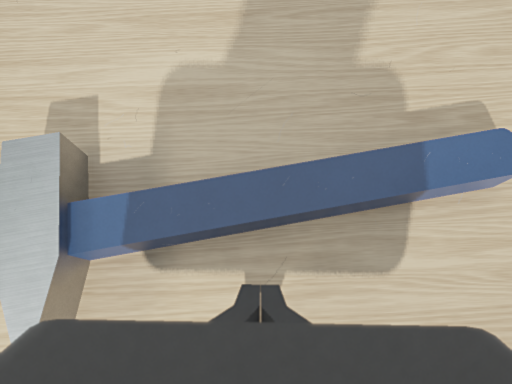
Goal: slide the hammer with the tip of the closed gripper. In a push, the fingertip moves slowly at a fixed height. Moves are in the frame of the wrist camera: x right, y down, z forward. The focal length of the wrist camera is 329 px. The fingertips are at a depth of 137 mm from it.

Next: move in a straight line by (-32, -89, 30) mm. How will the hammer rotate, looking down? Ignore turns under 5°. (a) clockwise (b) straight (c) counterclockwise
c

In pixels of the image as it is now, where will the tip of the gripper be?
(197, 108)

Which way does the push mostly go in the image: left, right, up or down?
up

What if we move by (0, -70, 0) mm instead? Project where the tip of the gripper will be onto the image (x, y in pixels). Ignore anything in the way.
(260, 136)

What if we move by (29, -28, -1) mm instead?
(329, 238)
